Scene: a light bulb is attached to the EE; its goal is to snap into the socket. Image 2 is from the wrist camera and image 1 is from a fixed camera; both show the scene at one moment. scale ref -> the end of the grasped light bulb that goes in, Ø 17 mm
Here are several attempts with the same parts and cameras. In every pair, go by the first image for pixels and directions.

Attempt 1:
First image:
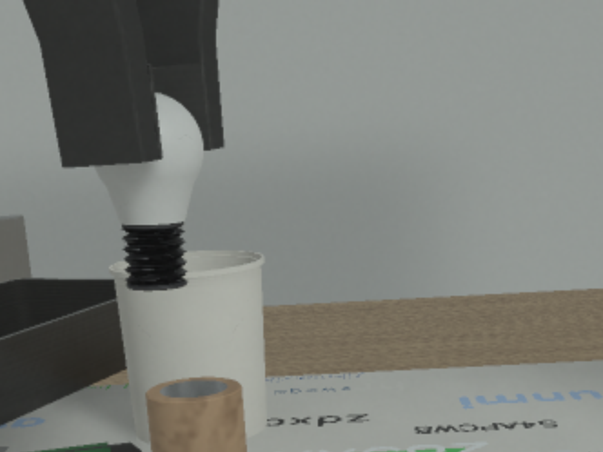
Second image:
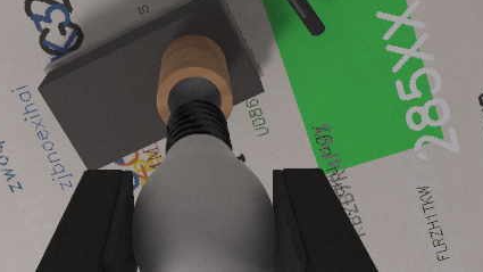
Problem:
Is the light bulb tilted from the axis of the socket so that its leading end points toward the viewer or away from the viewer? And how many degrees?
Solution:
0.2 deg toward

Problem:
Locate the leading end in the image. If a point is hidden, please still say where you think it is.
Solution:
[157, 286]

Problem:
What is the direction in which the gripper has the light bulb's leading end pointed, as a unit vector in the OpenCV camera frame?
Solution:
[0.03, 0.96, 0.28]

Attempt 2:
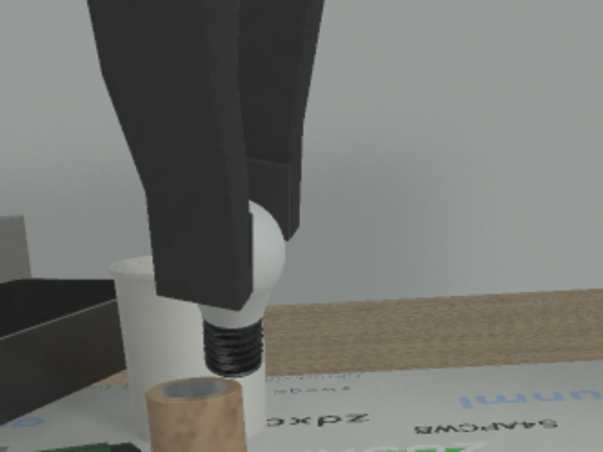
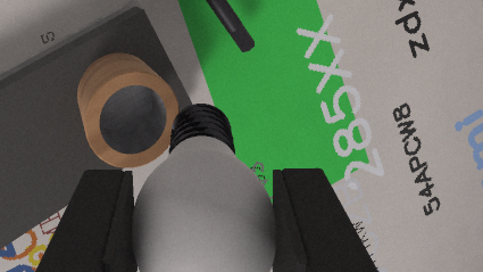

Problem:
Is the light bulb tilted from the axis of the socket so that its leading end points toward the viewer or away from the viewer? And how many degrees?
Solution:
21.6 deg away

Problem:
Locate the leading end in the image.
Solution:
[233, 362]

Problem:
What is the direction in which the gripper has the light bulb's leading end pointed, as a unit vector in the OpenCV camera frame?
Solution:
[-0.02, 0.79, 0.62]
